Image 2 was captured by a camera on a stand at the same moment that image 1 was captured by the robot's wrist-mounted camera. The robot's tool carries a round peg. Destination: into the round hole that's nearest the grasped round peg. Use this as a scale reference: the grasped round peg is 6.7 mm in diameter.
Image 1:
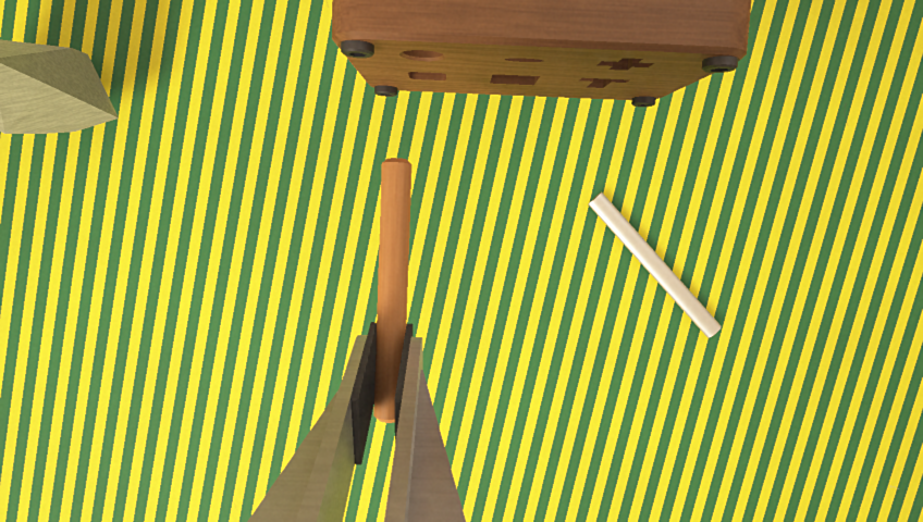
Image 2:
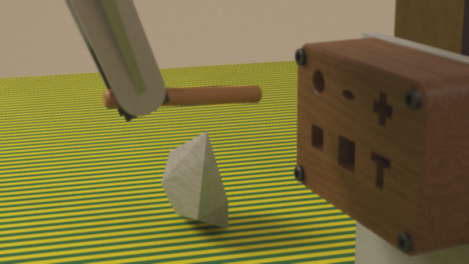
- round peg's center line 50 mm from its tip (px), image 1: (389, 380)
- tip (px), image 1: (397, 159)
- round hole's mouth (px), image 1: (422, 55)
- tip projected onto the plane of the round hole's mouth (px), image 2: (311, 88)
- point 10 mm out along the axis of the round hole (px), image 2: (294, 85)
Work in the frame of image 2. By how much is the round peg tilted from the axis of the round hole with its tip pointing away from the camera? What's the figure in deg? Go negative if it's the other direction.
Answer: 1.2
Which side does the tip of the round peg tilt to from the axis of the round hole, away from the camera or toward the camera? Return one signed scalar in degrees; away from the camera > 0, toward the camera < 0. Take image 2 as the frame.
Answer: 1.2
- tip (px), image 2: (259, 94)
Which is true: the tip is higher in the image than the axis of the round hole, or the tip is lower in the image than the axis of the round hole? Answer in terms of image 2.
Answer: lower
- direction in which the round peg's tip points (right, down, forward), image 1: [0.04, -1.00, -0.04]
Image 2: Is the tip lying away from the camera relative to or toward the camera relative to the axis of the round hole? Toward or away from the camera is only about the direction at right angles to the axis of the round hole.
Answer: away
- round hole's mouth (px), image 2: (318, 82)
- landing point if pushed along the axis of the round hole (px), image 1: (399, 58)
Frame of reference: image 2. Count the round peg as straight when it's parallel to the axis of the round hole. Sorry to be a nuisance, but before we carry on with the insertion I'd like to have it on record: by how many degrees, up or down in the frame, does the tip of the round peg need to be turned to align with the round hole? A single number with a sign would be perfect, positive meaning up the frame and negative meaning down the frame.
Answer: +4.3°
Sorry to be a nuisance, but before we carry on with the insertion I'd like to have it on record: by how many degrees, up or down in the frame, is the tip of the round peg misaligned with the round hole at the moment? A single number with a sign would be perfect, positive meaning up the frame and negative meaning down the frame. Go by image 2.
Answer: -4.3°
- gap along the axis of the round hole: 22.0 mm
